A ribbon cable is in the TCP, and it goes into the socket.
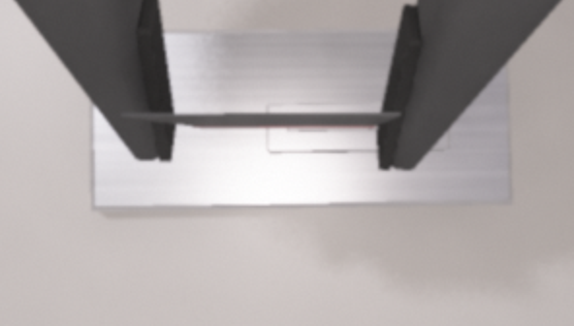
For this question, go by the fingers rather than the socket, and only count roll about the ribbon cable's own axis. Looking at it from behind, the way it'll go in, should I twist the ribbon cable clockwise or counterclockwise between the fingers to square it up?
clockwise
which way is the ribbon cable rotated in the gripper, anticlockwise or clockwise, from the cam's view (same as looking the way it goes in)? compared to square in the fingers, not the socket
anticlockwise
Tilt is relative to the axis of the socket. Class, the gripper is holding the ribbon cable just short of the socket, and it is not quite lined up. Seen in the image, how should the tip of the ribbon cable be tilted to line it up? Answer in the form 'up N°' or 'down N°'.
down 3.8°
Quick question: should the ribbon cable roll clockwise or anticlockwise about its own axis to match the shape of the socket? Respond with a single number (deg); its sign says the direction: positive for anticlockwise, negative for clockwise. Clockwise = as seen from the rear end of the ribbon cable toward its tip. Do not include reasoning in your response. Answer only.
0.9
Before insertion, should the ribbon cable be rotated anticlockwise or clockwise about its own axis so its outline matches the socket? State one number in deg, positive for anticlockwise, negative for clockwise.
0.9
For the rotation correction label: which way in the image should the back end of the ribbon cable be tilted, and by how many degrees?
Right, 4.1°
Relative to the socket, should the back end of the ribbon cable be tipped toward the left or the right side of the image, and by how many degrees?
Toward the right side, 4.1 degrees
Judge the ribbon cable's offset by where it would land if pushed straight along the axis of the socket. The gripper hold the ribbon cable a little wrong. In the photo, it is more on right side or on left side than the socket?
Left side
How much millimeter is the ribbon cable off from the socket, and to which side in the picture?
14.4 mm to the left
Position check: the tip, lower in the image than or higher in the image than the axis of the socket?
Lower
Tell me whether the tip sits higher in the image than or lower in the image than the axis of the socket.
Lower
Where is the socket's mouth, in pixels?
(358, 126)
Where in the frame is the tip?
(287, 127)
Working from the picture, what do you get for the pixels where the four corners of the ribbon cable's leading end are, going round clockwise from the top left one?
(208, 126), (367, 125), (367, 128), (208, 129)
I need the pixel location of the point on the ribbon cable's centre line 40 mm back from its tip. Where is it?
(265, 117)
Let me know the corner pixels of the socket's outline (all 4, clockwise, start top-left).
(288, 124), (427, 123), (428, 128), (288, 130)
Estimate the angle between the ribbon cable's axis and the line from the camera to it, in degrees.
3.7°
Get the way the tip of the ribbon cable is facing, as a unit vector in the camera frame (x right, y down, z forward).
[0.04, -0.03, 1.00]
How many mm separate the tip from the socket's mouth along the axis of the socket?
Unclear from nearly end-on: about 20 to 35 mm. A look from the side would help.
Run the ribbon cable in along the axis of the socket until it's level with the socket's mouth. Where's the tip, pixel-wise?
(285, 140)
